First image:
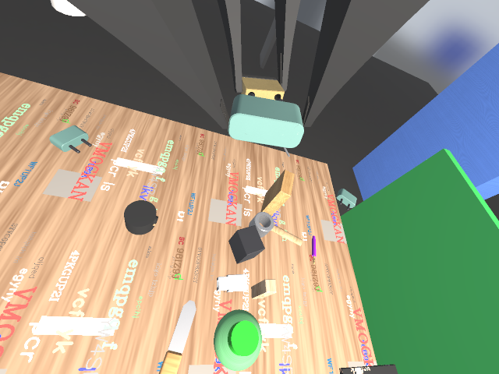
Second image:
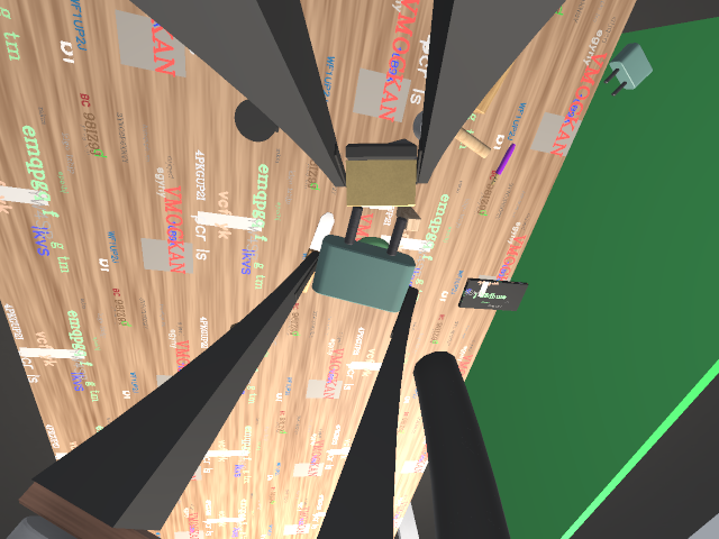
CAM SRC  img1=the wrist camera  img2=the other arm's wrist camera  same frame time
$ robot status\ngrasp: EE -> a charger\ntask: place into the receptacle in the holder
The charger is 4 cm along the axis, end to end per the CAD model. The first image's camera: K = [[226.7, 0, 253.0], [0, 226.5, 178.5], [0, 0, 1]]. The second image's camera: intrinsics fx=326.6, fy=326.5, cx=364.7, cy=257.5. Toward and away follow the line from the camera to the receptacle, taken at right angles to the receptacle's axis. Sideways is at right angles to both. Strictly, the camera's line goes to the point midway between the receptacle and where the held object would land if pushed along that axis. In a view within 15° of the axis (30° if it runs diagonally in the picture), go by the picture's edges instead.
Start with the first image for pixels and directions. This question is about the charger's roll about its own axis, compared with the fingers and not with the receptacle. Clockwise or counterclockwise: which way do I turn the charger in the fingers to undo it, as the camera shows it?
counterclockwise
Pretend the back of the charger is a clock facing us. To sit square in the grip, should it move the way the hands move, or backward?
It should move backward, 13°.
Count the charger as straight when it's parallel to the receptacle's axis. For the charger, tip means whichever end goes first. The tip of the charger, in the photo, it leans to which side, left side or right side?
right
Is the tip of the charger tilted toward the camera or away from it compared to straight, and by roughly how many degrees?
Away from the camera, 9°
